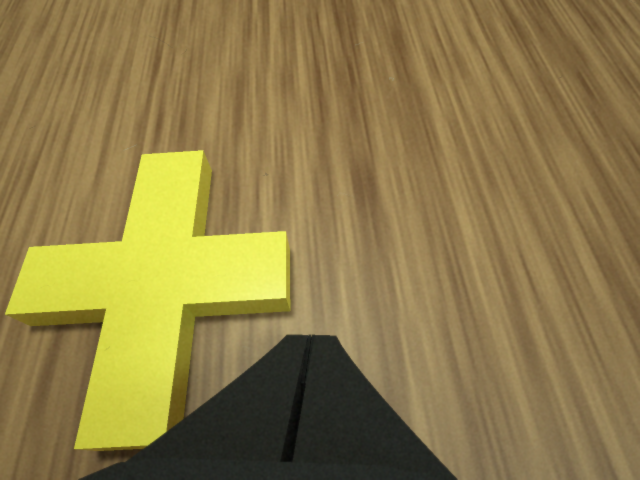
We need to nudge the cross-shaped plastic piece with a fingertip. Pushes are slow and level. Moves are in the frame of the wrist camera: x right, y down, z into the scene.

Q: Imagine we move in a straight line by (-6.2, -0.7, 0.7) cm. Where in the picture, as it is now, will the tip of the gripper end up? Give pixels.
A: (138, 326)

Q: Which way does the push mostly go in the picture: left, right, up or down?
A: left

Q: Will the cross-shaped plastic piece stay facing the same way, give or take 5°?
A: No

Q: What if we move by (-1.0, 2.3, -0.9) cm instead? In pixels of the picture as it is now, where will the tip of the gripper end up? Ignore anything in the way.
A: (281, 433)

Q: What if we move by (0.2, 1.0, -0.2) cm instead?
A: (318, 382)
